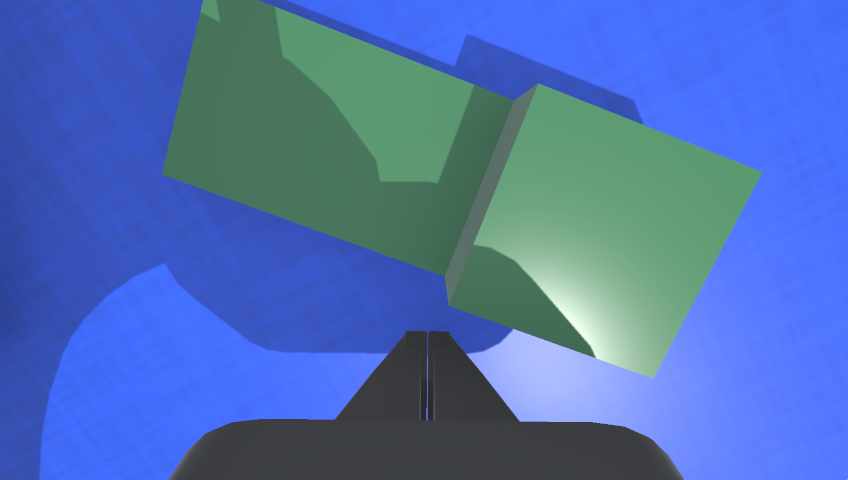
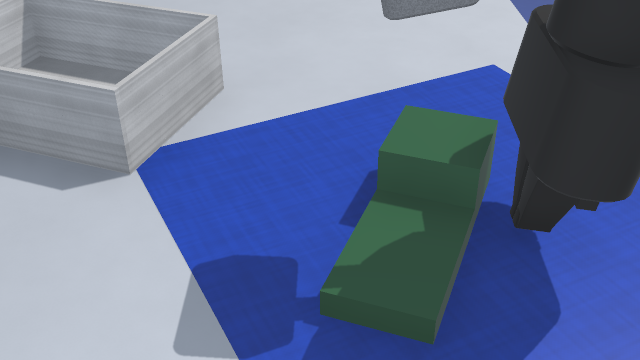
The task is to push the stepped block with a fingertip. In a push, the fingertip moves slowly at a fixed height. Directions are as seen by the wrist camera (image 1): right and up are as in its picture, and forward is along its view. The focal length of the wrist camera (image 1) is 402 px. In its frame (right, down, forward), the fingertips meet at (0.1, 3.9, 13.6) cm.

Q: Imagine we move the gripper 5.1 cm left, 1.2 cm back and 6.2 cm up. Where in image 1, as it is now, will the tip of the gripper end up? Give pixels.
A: (261, 166)

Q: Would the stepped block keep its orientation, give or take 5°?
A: No.
